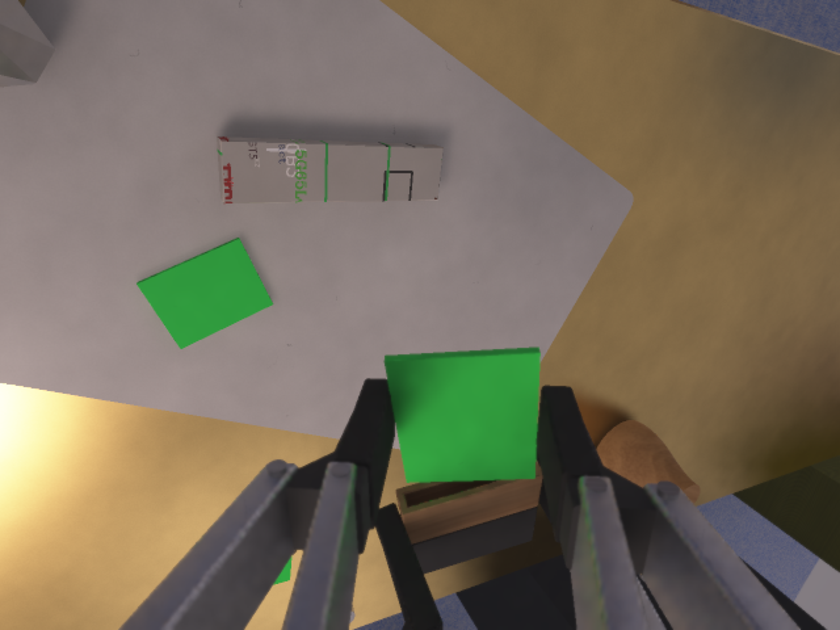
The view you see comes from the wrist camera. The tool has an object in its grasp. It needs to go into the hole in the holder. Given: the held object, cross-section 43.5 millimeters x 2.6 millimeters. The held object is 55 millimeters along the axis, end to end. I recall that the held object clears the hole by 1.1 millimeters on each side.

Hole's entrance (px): (469, 481)
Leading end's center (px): (469, 477)
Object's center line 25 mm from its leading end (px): (466, 427)
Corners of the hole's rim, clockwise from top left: (403, 493), (528, 457), (533, 469), (407, 506)
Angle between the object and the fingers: 76.6 deg
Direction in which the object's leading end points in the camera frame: [0.11, 0.81, 0.58]
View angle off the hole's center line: 28.8 deg
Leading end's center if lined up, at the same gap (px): (469, 476)
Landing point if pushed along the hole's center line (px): (470, 482)
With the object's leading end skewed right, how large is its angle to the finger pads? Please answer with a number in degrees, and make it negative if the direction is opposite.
4.3
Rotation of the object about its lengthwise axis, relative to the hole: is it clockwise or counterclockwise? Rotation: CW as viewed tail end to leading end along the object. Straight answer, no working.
Clockwise
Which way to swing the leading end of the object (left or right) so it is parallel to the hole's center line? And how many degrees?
2.0 deg left
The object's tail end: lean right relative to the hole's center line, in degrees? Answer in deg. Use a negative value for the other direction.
-2.0
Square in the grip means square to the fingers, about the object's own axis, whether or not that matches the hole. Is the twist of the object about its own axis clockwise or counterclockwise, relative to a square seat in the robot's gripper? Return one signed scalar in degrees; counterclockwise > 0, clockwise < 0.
2.8
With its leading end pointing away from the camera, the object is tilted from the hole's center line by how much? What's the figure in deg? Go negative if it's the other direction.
-7.6
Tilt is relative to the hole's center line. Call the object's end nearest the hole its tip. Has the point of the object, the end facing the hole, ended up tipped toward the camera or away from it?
Toward the camera
